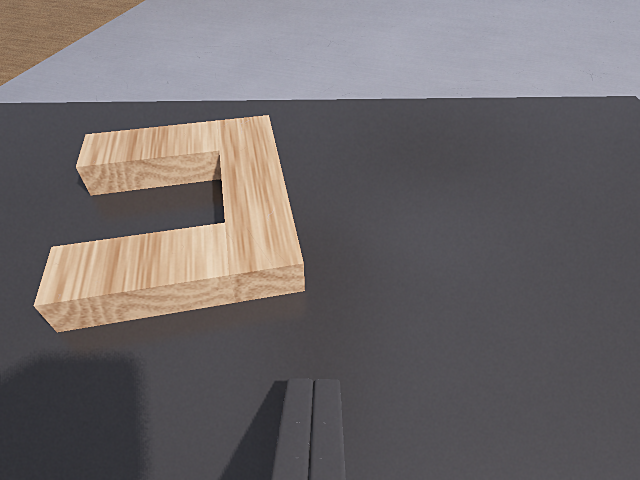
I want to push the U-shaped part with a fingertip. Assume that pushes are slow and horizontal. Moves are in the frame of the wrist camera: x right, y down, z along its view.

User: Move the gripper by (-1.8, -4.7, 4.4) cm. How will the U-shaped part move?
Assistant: It slides, and turns counterclockwise by about 10° (seen from above).

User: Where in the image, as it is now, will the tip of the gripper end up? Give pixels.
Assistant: (268, 237)

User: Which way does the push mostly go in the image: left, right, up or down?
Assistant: up
